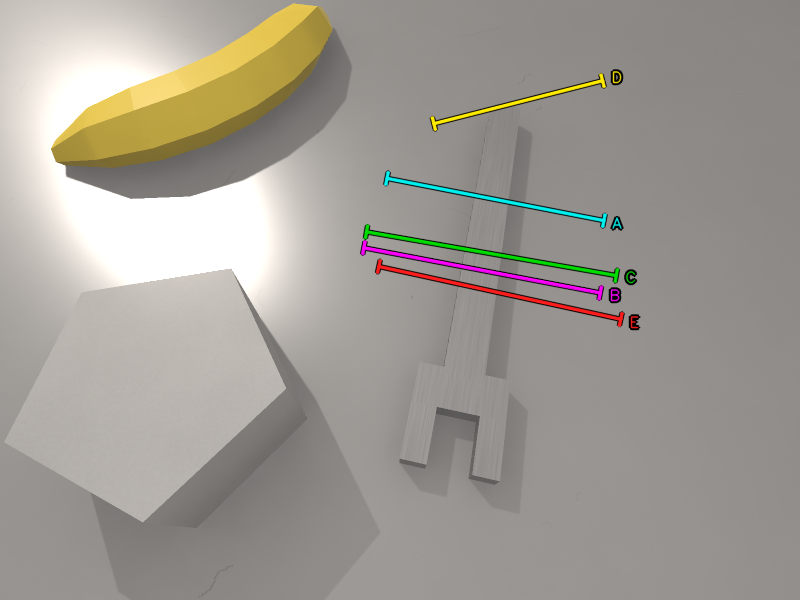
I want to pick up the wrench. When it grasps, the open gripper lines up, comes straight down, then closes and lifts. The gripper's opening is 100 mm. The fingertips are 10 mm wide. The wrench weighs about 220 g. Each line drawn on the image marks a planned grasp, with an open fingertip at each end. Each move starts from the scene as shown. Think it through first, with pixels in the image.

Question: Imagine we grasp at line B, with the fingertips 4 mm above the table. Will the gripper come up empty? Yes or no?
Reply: Open fingertips: (363, 247) and (600, 292)
Way in: clear.
The fingers overlap it by 4 mm from their tips.
Width at the pads: 14 mm
Once gripped, the pads press on it head-on.
Weight: about 220 g
Center of mass: (479, 269), 0 mm horizontally from the middle of where it's gripped
The pads can hold that.
Answer: No

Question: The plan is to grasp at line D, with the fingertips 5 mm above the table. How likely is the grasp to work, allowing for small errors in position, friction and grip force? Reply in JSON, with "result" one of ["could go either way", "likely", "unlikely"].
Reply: Open fingertips: (433, 123) and (602, 80)
Way in: clear.
The fingers overlap it by 4 mm from their tips.
They only catch its edge, so the first finger pushes it aside.
Answer: {"result": "unlikely"}

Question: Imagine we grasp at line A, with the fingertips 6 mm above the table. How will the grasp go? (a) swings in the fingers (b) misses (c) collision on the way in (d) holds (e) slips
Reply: Open fingertips: (387, 178) and (603, 220)
Way in: clear.
The fingers overlap it by 3 mm from their tips.
Width at the pads: 14 mm
Once gripped, the pads press on it head-on.
Weight: about 220 g
Center of mass: (479, 269), 39 mm horizontally from the middle of where it's gripped
The pads can hold that.
Answer: d

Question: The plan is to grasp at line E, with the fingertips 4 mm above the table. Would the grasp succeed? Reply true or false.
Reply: Open fingertips: (378, 266) and (620, 319)
Way in: clear.
The fingers overlap it by 5 mm from their tips.
Width at the pads: 15 mm
Once gripped, the pads press on it head-on.
Weight: about 220 g
Center of mass: (479, 269), 9 mm horizontally from the middle of where it's gripped
The pads can hold that.
Answer: true
